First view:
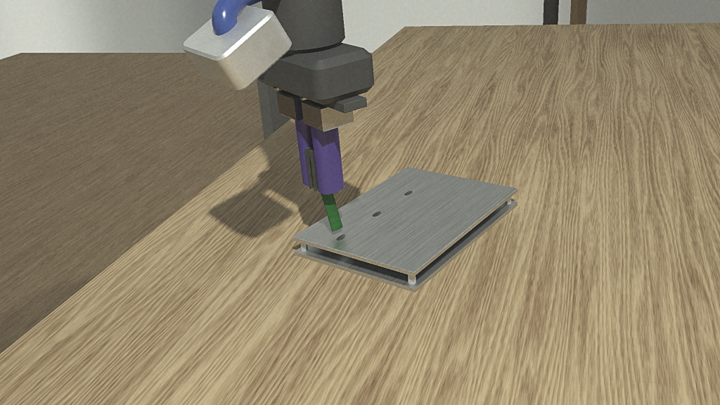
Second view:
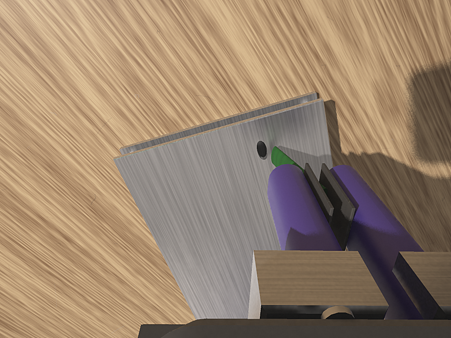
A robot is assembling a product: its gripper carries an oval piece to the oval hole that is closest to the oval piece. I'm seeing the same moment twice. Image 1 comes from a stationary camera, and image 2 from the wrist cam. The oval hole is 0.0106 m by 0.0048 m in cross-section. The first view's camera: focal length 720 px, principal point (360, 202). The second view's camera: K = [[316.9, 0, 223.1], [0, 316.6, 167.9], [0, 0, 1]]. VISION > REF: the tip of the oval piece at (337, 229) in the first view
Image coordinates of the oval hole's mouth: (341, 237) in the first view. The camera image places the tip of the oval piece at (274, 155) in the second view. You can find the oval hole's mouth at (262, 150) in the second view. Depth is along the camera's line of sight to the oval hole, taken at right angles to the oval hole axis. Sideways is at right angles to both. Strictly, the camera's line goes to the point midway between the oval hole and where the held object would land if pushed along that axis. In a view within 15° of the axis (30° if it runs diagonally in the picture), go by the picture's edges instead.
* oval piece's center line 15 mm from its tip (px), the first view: (331, 209)
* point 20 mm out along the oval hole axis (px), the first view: (339, 211)
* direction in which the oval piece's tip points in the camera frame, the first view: [0.26, 0.93, 0.25]
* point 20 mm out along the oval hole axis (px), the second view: (268, 169)
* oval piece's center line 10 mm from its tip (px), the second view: (283, 163)
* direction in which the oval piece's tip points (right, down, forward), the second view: [-0.25, -0.40, 0.88]
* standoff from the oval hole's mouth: 4 mm
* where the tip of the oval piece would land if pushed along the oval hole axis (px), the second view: (273, 151)
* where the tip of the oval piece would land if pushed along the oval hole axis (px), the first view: (337, 234)
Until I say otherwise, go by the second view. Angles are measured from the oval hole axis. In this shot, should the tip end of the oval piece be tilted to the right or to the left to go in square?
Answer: It should be tilted to the right.
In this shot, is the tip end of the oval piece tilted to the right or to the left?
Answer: It's tilted to the left.
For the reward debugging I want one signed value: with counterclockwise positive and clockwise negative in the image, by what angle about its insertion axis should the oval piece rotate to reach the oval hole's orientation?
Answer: 18°
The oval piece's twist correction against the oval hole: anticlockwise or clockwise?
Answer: The twist correction is anticlockwise.
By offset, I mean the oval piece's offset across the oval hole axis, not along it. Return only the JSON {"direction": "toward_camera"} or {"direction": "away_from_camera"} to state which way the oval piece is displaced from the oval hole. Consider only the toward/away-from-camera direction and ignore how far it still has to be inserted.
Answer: {"direction": "away_from_camera"}
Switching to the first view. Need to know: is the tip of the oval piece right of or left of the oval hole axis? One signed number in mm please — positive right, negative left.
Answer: -2
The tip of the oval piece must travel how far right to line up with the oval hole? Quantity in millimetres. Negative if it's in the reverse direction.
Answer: 2
